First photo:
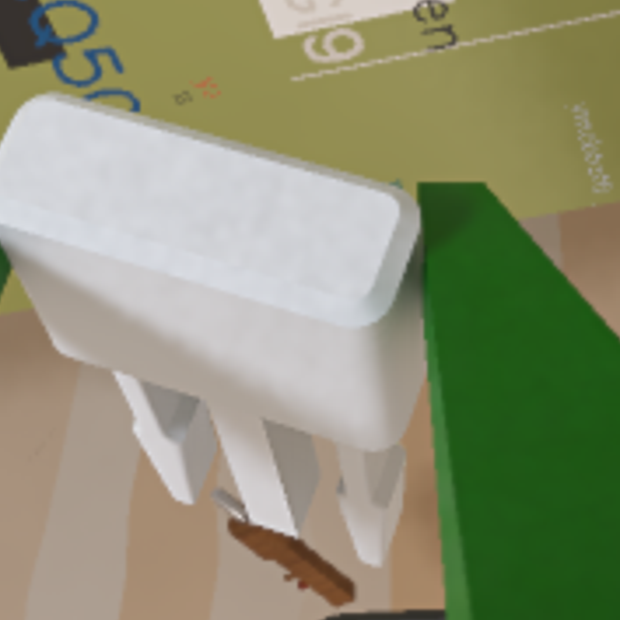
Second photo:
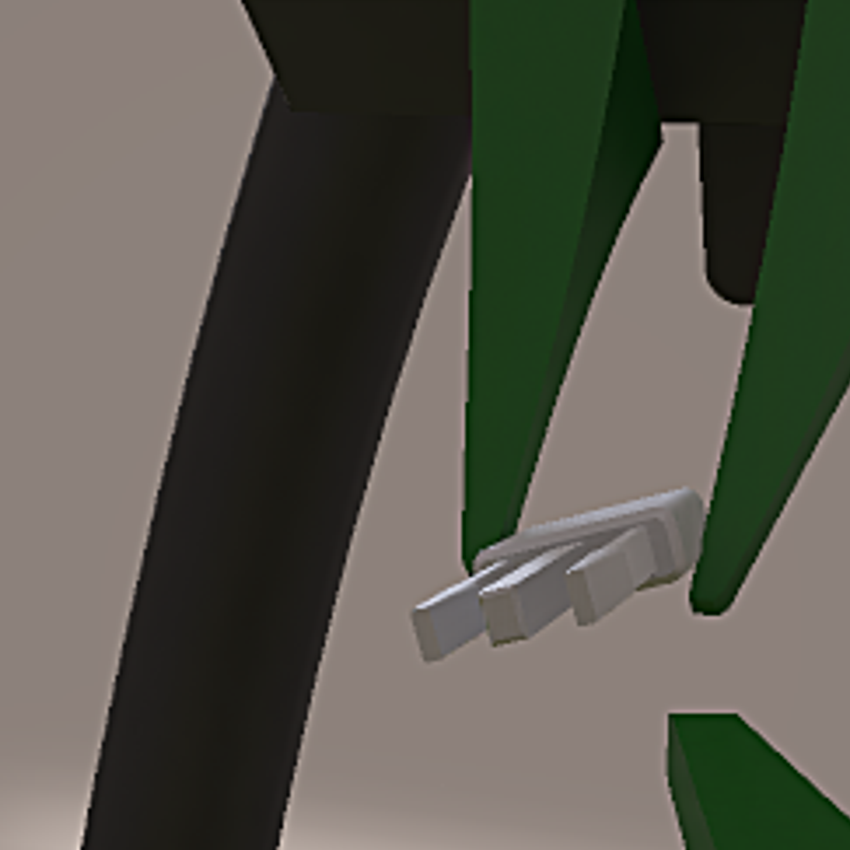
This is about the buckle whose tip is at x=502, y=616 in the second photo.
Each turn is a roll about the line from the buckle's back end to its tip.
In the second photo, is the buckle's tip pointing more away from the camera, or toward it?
toward
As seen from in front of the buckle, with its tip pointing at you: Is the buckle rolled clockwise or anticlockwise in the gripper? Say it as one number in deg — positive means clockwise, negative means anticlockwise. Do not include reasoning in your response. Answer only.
-19.5
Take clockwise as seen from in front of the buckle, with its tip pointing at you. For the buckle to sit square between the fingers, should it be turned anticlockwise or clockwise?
clockwise
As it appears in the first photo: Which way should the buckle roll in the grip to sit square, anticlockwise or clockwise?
anticlockwise
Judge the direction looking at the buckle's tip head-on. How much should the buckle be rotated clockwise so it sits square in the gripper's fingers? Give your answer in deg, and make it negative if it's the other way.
19.5
